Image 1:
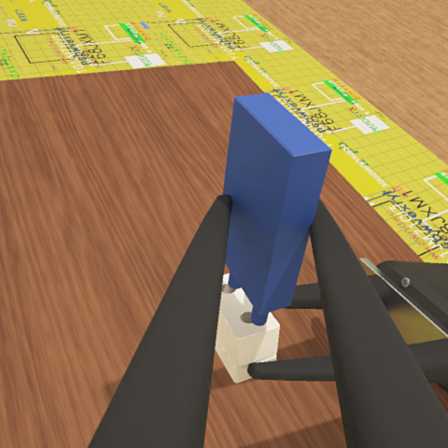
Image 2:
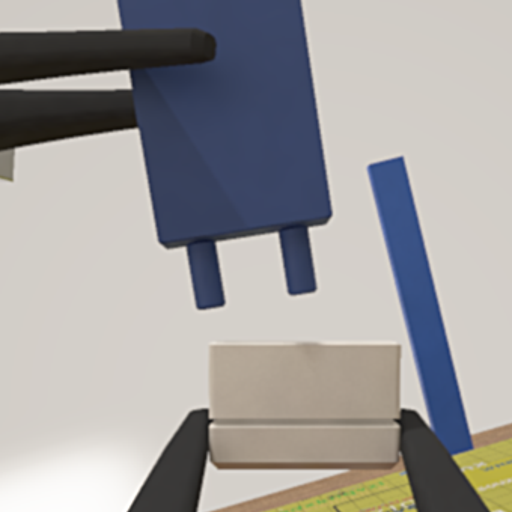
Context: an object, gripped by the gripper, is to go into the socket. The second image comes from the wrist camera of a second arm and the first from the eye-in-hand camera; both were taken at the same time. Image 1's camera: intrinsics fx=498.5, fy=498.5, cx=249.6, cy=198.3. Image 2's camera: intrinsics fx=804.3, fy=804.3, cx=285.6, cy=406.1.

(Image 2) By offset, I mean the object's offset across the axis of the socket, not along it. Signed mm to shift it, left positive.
-9.1 mm

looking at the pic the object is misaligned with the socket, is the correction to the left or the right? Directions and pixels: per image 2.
to the right

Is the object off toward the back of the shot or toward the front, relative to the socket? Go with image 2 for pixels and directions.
Toward the back

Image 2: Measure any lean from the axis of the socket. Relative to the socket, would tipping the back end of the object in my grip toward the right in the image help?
Yes

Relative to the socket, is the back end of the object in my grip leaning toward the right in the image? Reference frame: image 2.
No
